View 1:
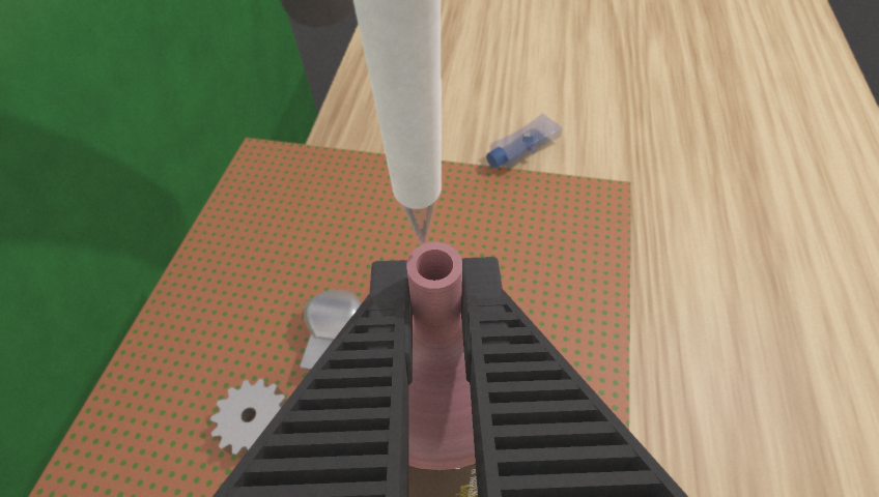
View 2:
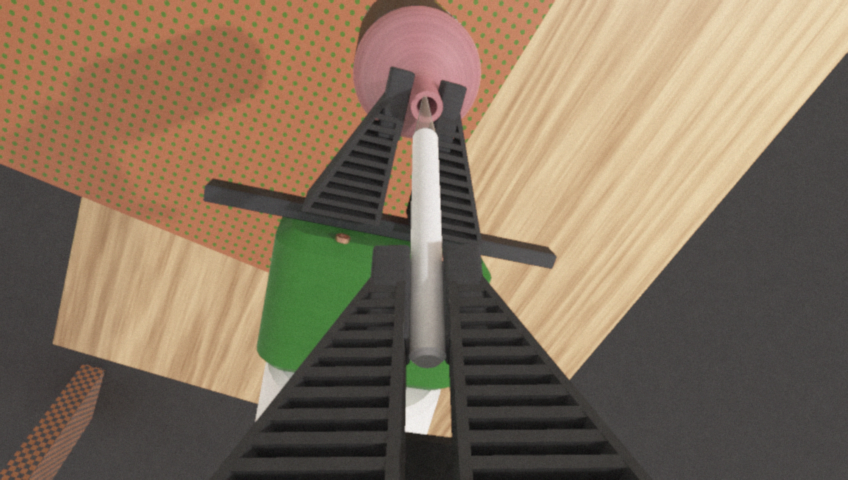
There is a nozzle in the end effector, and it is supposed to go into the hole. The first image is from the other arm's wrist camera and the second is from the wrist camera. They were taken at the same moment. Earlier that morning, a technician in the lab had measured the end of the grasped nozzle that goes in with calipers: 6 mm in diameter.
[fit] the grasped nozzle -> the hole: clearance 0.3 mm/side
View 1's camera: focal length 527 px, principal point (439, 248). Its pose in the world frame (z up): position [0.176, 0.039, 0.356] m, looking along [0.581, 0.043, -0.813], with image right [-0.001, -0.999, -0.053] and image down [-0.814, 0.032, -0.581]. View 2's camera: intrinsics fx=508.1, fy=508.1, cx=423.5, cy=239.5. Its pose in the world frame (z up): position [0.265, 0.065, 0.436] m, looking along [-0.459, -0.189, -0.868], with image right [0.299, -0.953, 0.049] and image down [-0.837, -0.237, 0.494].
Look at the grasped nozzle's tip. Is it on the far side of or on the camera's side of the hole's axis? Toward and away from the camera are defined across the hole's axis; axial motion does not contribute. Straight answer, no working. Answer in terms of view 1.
far side

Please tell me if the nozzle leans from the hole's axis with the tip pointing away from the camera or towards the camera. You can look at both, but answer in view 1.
away

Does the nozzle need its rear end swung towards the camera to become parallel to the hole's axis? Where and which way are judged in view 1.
no
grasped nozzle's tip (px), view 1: (422, 240)
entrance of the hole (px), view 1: (434, 264)
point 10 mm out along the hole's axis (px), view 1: (433, 230)
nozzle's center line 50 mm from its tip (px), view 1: (402, 45)
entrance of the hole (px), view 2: (426, 107)
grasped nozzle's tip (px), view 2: (424, 96)
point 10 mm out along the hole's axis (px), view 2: (429, 116)
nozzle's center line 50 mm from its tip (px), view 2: (425, 209)
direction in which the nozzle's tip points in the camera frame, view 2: [0.00, -0.72, 0.69]
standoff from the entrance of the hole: 2.7 mm
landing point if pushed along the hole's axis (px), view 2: (423, 94)
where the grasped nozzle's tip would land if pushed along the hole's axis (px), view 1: (423, 248)
